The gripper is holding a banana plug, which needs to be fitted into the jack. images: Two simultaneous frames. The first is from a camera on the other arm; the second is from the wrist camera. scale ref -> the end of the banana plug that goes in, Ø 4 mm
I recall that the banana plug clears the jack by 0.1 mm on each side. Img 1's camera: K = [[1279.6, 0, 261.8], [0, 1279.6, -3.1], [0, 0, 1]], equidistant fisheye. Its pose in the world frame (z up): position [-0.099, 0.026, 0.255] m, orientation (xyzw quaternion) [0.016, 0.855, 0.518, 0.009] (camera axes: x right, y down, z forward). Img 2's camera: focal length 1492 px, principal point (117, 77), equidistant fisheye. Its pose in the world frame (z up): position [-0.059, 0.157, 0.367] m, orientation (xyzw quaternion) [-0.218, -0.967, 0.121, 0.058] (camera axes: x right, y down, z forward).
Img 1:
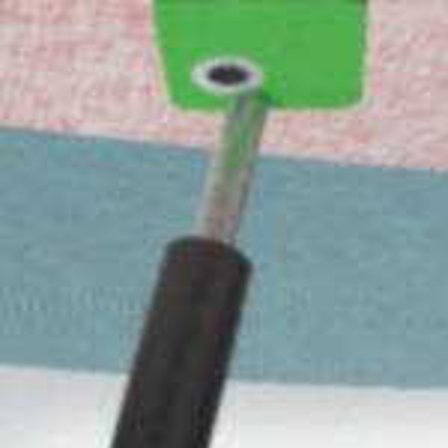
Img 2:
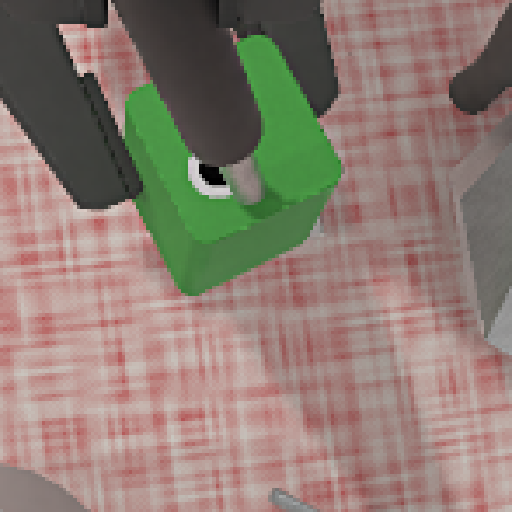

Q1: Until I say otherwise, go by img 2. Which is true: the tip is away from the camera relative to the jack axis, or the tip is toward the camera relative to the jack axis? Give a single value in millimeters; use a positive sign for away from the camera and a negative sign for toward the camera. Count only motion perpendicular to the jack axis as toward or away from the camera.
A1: -2
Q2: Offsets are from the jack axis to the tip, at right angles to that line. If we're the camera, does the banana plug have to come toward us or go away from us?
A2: away from us
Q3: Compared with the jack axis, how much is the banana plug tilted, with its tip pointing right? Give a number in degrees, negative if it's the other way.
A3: 15
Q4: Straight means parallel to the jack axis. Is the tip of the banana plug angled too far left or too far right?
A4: Too far right
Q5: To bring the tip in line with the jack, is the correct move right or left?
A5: Left
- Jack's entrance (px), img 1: (228, 75)
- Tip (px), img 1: (249, 105)
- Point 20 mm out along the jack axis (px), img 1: (224, 273)
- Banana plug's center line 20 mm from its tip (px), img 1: (203, 281)
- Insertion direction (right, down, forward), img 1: [0.01, -0.84, 0.55]
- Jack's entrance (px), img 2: (217, 168)
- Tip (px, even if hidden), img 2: (249, 189)
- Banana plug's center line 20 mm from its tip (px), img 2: (219, 120)
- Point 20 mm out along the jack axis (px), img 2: (233, 110)
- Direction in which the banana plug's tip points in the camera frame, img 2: [0.23, 0.41, 0.88]
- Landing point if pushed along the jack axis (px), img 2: (248, 192)
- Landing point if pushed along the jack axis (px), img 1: (249, 95)
